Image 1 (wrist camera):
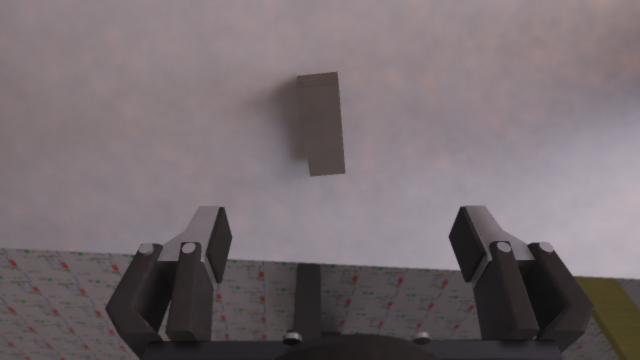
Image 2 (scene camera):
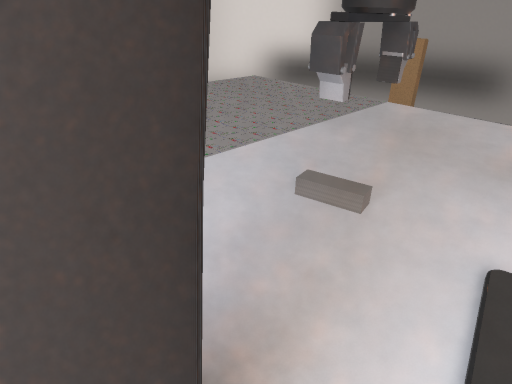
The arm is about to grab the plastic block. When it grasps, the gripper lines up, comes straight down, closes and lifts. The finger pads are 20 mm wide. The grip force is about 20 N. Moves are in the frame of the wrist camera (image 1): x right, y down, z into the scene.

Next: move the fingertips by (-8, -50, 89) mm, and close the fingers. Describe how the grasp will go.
It's held firmly, and lifts cleanly.

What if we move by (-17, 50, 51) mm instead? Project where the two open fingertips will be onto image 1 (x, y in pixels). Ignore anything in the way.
(223, 297) and (389, 297)

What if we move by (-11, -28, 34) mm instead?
(225, 162) and (407, 162)

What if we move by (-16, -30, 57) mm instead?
(227, 160) and (388, 159)

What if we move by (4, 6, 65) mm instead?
(262, 218) and (417, 217)

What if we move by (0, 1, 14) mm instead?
(236, 219) and (442, 219)

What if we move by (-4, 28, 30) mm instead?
(236, 269) and (422, 268)

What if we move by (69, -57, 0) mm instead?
(388, 90) and (612, 89)

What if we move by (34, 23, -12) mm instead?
(307, 284) and (552, 283)
